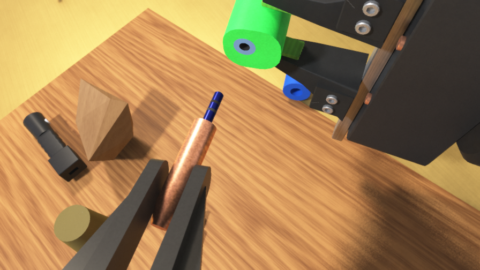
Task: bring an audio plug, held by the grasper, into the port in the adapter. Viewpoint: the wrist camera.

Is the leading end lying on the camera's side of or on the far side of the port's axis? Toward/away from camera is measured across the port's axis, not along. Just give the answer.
far side
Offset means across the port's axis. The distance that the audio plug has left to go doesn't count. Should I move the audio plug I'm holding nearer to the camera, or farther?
I should move it nearer.
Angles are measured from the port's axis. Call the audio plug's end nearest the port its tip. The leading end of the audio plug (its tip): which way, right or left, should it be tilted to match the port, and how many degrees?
Left, 6°
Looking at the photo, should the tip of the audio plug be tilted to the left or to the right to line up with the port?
To the left.
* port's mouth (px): (244, 46)
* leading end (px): (219, 93)
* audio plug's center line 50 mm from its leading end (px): (160, 223)
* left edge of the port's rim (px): (239, 45)
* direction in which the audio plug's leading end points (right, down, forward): [0.33, -0.84, 0.43]
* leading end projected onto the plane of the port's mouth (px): (234, 45)
